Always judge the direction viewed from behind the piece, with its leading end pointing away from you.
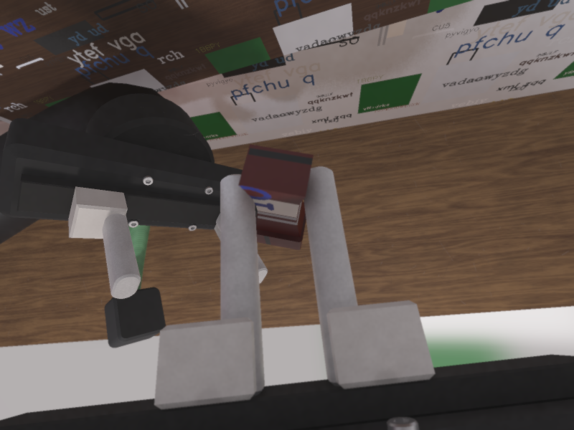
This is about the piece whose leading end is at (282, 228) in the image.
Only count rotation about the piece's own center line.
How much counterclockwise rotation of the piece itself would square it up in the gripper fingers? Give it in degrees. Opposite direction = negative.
17
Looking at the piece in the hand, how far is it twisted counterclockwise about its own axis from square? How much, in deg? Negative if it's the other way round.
-17
